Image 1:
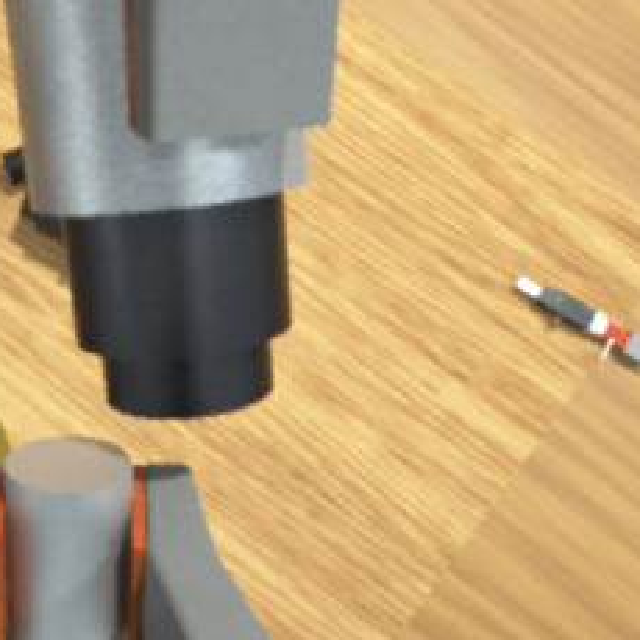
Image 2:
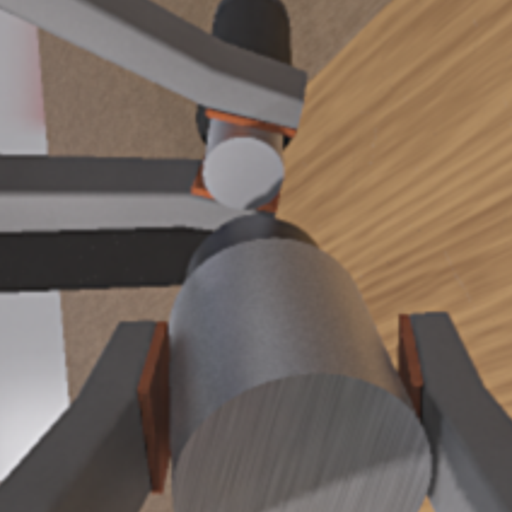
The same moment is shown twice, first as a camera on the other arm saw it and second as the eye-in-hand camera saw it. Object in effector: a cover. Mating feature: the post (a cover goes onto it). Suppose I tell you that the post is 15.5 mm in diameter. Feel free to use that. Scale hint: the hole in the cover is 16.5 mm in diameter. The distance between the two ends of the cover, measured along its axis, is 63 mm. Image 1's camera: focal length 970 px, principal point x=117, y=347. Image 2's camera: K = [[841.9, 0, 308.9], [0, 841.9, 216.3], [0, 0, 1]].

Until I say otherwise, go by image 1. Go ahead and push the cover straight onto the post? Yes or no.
No. Tilt the cover's back end 7° right and 5° towards the camera, pivoting on its leading end. Shift the cover 15 mm left and 5 mm towards the camera. Then slide it straight on.
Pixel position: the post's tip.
x=68, y=462
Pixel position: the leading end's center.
x=189, y=392
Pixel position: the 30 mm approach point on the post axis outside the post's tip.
x=67, y=218
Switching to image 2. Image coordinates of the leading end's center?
x=253, y=263
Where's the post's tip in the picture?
x=243, y=174
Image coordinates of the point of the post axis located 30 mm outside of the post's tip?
x=239, y=256
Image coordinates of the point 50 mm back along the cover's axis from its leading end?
x=289, y=420
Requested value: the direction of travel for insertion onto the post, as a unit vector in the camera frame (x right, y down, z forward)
[-0.04, -0.48, 0.87]
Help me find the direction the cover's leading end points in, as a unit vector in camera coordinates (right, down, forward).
[-0.16, -0.39, 0.91]
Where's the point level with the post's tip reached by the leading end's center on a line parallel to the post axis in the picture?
x=253, y=243
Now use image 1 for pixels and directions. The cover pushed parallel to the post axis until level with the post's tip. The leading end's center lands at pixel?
x=187, y=446
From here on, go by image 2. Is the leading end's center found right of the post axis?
yes
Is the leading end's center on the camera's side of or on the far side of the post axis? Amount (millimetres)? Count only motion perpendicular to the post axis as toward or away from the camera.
far side, 15 mm
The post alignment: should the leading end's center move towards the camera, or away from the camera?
towards
